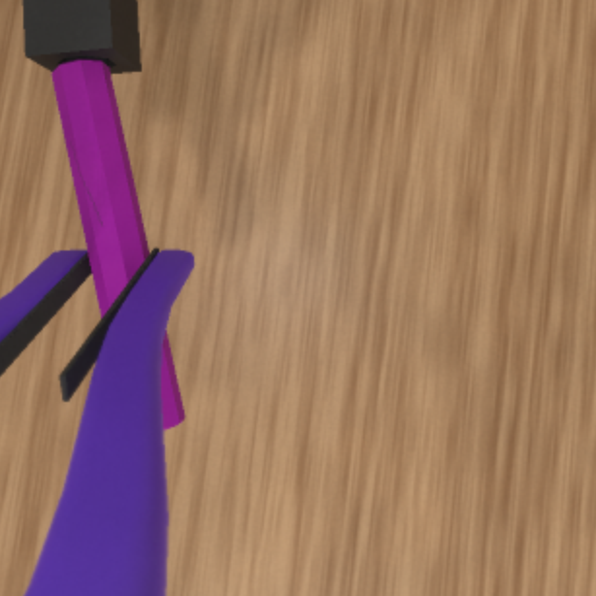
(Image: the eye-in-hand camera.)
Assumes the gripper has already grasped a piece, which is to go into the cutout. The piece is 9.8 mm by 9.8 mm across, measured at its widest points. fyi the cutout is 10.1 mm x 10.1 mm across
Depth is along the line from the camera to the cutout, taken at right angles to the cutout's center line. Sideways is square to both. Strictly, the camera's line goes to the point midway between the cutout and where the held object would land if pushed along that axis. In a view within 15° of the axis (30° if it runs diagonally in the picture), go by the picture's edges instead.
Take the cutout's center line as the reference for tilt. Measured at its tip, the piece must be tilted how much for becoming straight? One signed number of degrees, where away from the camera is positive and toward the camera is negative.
-5°
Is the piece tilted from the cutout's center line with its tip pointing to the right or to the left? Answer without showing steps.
left
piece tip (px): [80, 68]
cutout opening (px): [86, 64]
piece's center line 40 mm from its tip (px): [122, 268]
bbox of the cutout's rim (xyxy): [57, 56, 115, 71]
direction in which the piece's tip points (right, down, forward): [-0.26, -0.96, 0.14]
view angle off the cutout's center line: 73 degrees
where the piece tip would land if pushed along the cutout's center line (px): [80, 63]
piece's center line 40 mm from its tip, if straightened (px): [90, 274]
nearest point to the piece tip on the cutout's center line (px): [87, 69]
